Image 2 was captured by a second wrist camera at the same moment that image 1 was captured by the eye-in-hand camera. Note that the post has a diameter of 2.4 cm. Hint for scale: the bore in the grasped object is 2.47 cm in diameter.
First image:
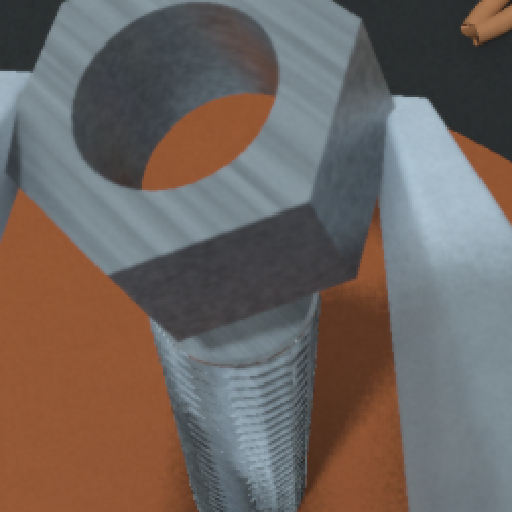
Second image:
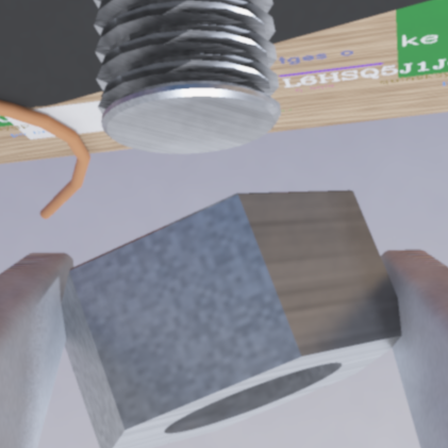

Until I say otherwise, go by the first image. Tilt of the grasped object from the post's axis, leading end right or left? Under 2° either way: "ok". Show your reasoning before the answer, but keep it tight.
Leading end at [232, 176]
20 mm back along its center line: [174, 93]
If it were straight, that would be at [225, 84]
The difference has a component of 52.4 px left
At about 9.02 px/mm, that's 52.4 / 9.02 = 5.8 mm
Its tail end leans asin(5.8 / 20) = 17° that way, so its leading end points right
So: Right
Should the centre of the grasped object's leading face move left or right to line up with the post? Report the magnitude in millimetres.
0.9 mm left
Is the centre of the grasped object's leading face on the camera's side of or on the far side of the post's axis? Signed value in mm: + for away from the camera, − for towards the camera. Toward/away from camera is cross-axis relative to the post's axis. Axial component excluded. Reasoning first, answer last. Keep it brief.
The first image: leading end at [232, 176], post at [233, 282]
The second image: leading end at [199, 256], post at [191, 127]
Let g be the gap along the axis, d the offset away from the first image's camera, and s the offset to the right in the first image
s ≈ 0.9 mm
In the first image it looks 13.2 mm out along the axis: 0.43 g + 0.9 d - 0.01 s = 13.2
In the second image it looks 17.2 mm out along the axis: 0.94 g + 0.33 d + 0.05 s = 17.2
Solving: g = 15.7 mm, d = 7.2 mm
So: +7.2
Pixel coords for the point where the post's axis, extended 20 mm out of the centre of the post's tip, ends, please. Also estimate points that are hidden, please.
[227, 210]
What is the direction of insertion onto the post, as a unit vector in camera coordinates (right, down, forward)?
[0.02, 0.55, 0.83]
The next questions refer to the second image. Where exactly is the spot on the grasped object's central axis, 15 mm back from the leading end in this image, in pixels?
[239, 360]
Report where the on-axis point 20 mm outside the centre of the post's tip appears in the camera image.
[200, 277]
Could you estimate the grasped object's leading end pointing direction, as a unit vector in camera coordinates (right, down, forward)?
[-0.35, -0.91, 0.21]
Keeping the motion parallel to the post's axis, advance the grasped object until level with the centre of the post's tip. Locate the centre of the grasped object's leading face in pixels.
[193, 144]
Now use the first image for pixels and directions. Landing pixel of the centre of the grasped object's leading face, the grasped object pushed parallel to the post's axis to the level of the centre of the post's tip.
[236, 234]
